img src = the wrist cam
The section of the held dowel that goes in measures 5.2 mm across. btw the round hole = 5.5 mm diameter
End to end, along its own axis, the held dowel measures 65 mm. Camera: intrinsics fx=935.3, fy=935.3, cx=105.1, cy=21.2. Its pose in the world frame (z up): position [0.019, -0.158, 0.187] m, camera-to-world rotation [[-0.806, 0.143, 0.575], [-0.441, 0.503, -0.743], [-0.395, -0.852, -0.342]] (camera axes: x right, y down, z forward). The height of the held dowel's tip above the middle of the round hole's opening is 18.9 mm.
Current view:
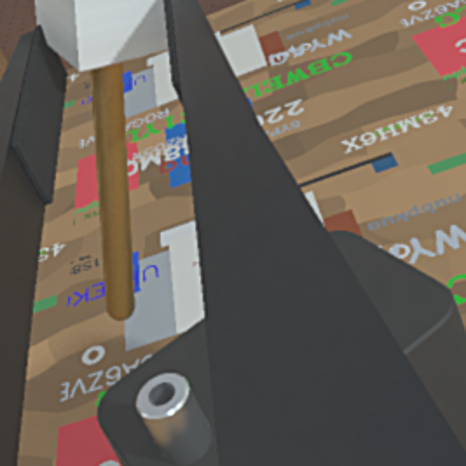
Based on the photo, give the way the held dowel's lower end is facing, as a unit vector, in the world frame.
[0.30, 0.17, -0.94]
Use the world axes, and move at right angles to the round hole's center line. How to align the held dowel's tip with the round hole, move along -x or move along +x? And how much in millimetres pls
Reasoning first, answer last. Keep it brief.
Move right ≈ 0.1 mm, along [-0.70, -0.72, 0.00]
Move farther from the camera ≈ -0.1 mm, along [0.72, -0.70, 0.00]
x: 0.1 × -0.7 + -0.1 × 0.72 = -0.1 mm
Answer: 0.1 mm -x
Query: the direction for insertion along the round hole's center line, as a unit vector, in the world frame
[0.00, 0.00, -1.00]
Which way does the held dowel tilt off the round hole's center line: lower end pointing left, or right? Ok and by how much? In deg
19 degrees left
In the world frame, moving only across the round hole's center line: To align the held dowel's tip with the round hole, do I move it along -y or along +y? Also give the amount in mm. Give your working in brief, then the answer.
Move right ≈ 0.1 mm, along [-0.70, -0.72, 0.00]
Move farther from the camera ≈ -0.1 mm, along [0.72, -0.70, 0.00]
y: 0.1 × -0.72 + -0.1 × -0.7 = 0.0 mm
Answer: 0.0 mm
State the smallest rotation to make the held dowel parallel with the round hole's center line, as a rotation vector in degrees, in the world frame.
[-10, 17, 0]
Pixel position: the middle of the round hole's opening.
(161, 394)
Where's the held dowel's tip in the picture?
(121, 317)
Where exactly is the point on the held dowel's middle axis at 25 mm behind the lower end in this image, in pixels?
(113, 195)
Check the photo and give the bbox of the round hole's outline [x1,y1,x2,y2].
[147, 382, 175, 406]
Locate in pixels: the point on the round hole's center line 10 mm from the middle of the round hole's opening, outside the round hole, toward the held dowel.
(140, 354)
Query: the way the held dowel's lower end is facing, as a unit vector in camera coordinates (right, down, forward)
[0.05, 0.93, 0.37]
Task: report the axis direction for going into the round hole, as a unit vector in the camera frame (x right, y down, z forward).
[0.40, 0.85, 0.34]
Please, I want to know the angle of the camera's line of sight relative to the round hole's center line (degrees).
49
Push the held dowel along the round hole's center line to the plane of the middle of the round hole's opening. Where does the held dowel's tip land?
(161, 394)
